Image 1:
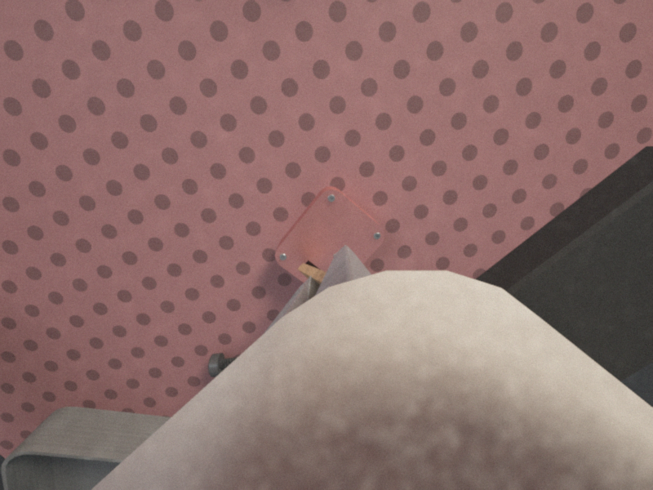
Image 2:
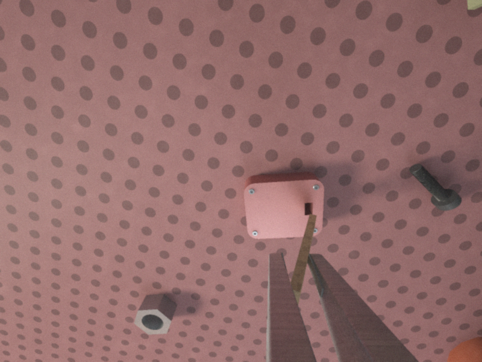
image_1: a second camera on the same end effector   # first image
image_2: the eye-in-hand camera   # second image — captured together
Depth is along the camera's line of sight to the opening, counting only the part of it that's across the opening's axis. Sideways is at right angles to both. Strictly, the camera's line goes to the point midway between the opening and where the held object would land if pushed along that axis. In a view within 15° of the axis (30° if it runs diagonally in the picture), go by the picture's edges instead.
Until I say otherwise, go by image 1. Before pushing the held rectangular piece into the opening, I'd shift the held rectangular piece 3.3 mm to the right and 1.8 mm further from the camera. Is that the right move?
Not yet. Swing the held rectangular piece's rear end 12° to the left and 17° further from the camera, pivoting on its tip. Roll it 6° anticlockwise, as seen from its rear end. Then make that move, and slide it straight in.
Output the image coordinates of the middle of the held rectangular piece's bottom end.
(305, 271)
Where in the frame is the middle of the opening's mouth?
(311, 268)
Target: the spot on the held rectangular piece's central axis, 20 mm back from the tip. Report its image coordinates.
(313, 275)
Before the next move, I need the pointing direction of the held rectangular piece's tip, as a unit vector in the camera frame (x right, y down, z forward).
[-0.26, -0.01, 0.97]
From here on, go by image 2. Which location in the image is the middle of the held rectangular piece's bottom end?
(312, 220)
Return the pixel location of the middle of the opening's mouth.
(308, 209)
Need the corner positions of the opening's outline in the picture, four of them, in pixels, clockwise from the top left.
(304, 202), (313, 202), (312, 214), (304, 215)
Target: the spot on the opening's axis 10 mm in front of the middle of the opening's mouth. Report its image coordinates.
(312, 216)
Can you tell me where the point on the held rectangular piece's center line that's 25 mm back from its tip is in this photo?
(307, 242)
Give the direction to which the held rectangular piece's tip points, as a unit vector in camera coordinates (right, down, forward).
[0.40, -0.36, 0.84]
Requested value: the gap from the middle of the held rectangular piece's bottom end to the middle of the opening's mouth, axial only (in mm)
8.7
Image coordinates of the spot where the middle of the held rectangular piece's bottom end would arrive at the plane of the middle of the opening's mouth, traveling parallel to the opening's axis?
(309, 213)
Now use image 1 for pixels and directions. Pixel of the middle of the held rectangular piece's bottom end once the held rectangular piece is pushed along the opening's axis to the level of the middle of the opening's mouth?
(306, 265)
